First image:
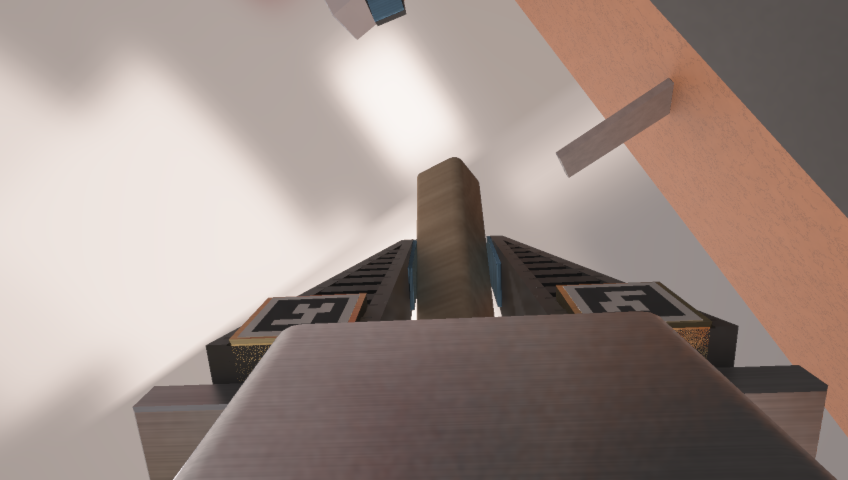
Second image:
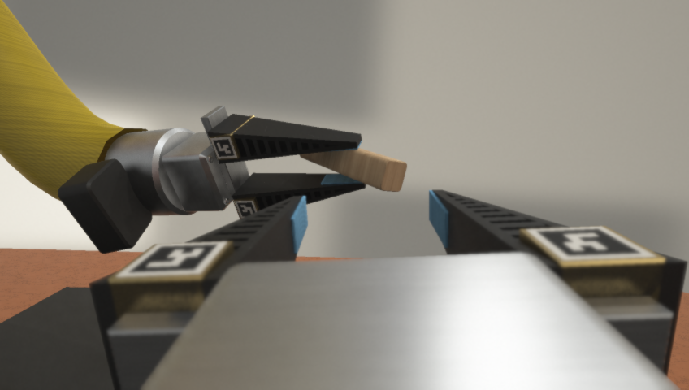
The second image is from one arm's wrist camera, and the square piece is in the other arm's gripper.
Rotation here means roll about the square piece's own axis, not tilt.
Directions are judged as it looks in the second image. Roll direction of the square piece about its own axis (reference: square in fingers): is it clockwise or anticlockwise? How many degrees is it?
30° clockwise
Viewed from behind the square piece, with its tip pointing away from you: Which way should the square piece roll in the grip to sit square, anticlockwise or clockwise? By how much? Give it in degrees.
30° clockwise
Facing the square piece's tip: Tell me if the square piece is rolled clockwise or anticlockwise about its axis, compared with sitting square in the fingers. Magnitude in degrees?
30° clockwise
